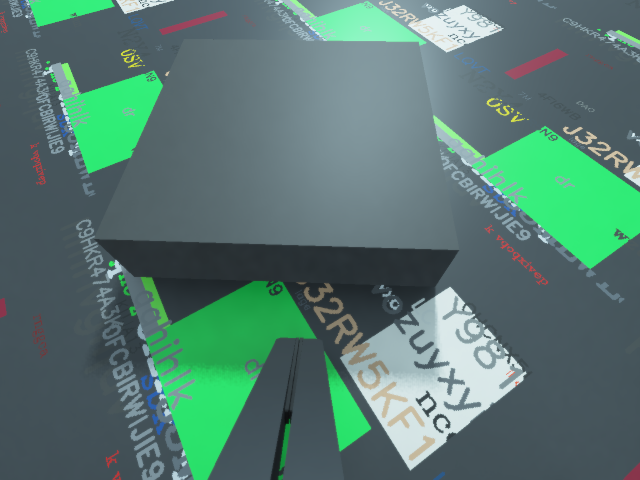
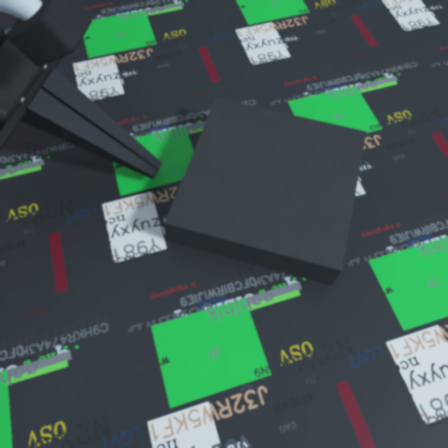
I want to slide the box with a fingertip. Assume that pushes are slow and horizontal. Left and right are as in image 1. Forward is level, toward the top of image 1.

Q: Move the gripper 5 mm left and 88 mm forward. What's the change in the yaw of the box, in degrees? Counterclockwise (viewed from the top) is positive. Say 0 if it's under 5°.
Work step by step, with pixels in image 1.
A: The push goes from [299, 343] to [296, 163].
In image 1, it goes mostly up.
The center of mass is at [292, 145]. Projected to the push's height, it's at [293, 153].
The push's line passes through the center of mass.
Pushing up, through the center of mass, slides it with almost no turn.
Answer: 0
